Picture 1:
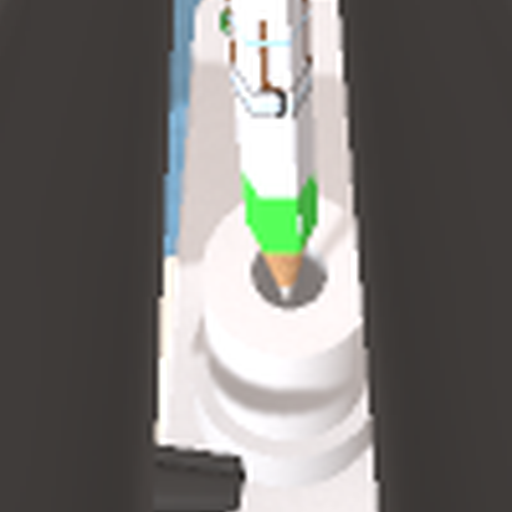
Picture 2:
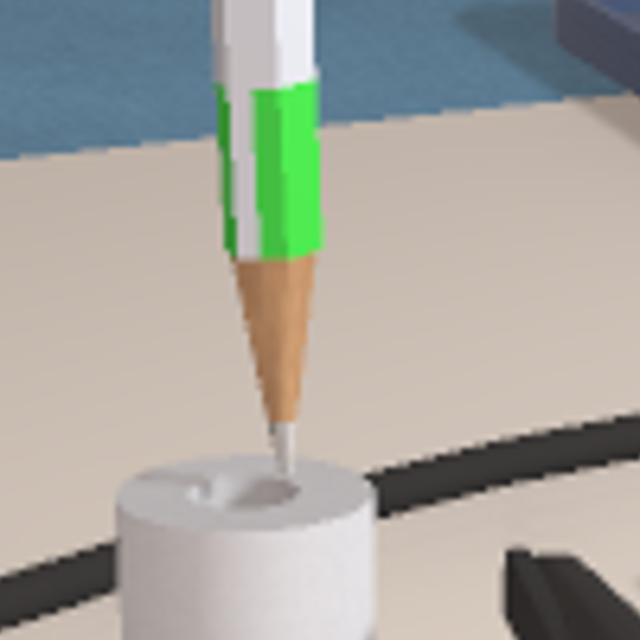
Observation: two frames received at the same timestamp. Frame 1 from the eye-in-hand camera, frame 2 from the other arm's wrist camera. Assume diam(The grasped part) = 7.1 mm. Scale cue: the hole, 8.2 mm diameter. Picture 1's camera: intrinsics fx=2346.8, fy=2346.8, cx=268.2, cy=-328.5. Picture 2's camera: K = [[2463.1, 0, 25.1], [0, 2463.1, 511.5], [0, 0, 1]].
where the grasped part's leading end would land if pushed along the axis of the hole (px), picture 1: x=286, y=299

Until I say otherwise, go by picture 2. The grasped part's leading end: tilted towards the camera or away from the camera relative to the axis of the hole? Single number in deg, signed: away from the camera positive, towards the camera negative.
+2

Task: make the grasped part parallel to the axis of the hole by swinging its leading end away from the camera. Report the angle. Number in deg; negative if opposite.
-2
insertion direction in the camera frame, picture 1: [0.00, 0.60, 0.80]
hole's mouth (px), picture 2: x=243, y=492
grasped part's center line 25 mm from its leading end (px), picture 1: x=279, y=186

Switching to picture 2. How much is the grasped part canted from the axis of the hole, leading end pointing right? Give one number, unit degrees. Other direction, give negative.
+2

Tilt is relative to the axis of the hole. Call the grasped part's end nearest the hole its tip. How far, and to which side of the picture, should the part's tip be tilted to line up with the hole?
2° to the left
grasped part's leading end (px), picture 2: x=284, y=474
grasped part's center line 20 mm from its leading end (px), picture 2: x=271, y=205
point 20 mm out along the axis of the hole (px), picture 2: x=237, y=221

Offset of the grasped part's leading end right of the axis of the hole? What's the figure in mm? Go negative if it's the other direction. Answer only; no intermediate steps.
+3.0
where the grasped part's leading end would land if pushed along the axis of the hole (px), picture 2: x=285, y=489
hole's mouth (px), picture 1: x=289, y=272
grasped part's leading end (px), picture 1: x=286, y=295

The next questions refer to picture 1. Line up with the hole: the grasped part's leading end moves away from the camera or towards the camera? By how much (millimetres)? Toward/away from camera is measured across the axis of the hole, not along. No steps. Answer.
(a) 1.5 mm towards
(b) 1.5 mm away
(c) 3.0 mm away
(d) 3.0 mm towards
c

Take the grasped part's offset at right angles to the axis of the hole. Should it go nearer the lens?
No
